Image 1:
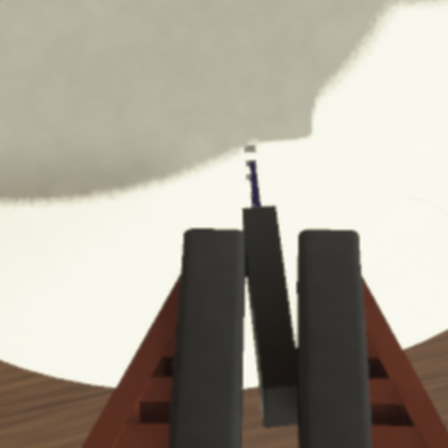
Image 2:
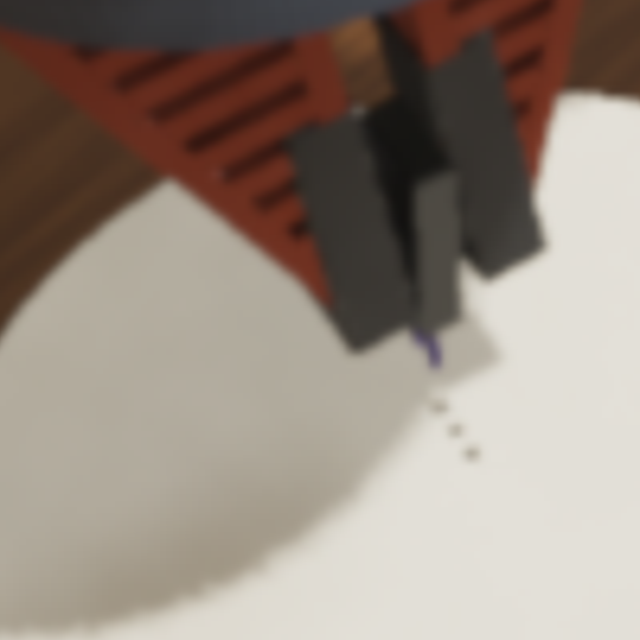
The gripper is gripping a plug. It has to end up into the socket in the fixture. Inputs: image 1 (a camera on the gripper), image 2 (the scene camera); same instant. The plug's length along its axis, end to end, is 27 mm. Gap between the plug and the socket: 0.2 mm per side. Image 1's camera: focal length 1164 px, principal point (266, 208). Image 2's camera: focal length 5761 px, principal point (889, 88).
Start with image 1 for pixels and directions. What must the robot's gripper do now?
Move the plug 5 mm away from the camera. Then push it straight in.
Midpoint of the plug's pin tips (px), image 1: (252, 179)
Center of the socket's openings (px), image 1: (250, 163)
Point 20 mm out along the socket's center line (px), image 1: (269, 314)
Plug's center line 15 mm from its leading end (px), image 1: (267, 297)
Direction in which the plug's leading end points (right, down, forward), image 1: [-0.11, -0.80, 0.59]
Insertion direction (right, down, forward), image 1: [-0.11, -0.80, 0.59]
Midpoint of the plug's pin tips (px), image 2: (418, 343)
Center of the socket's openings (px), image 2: (455, 430)
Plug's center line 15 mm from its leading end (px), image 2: (412, 231)
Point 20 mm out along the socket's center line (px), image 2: (448, 284)
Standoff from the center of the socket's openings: 6 mm
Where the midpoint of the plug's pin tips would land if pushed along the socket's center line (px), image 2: (420, 386)
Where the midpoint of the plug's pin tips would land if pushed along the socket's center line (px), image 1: (247, 135)
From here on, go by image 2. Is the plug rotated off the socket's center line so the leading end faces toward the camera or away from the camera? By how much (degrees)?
0°
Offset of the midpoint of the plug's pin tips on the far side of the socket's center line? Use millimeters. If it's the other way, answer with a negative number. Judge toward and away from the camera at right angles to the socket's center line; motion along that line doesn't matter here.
4
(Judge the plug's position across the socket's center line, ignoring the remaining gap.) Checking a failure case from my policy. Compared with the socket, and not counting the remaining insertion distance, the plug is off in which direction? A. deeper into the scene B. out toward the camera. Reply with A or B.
A
